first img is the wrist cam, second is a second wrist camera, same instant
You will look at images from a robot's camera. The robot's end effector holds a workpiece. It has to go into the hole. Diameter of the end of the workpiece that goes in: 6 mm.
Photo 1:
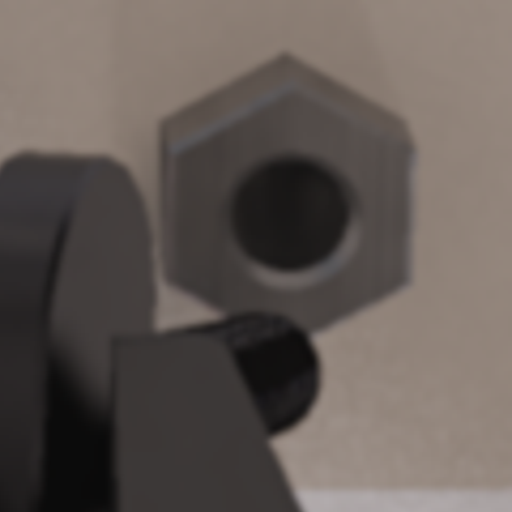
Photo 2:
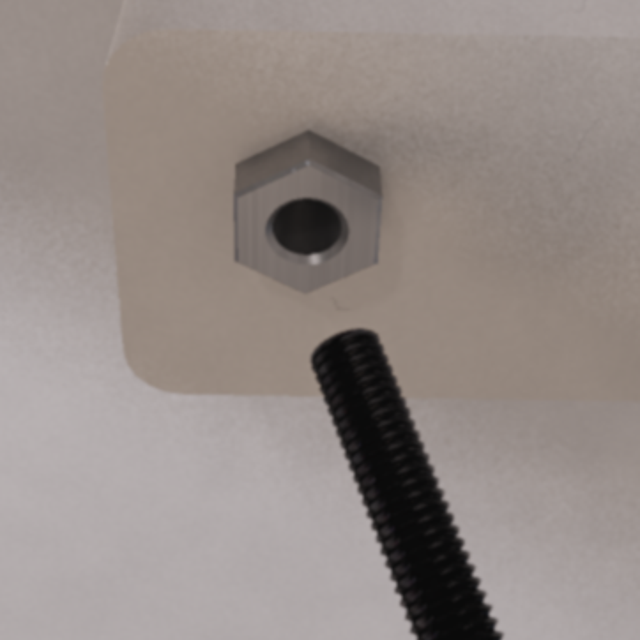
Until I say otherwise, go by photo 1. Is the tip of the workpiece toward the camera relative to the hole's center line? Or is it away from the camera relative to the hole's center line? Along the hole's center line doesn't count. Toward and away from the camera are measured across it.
Away
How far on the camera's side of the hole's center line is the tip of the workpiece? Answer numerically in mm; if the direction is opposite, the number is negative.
-0.7
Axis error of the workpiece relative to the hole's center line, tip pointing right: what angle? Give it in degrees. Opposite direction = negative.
14
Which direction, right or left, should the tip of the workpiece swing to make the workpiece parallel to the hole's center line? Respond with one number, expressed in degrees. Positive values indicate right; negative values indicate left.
-14
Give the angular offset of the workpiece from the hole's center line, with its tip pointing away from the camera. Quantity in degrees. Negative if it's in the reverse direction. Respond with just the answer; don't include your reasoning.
22
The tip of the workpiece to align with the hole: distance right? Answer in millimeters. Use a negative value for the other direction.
3.1
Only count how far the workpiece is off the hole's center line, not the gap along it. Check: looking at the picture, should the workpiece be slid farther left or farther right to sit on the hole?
Farther right
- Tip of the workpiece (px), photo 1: (265, 372)
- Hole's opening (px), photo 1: (291, 220)
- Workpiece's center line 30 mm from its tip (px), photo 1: (79, 430)
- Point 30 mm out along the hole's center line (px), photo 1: (355, 460)
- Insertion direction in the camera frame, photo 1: [-0.01, -0.19, 0.98]
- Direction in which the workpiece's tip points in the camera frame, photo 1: [0.30, 0.13, 0.94]
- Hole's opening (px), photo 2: (307, 231)
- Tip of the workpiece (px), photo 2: (343, 347)
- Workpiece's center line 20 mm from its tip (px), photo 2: (439, 589)
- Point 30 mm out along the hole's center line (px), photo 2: (307, 484)
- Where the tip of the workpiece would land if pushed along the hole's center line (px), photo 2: (338, 220)
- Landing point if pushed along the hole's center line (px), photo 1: (237, 244)
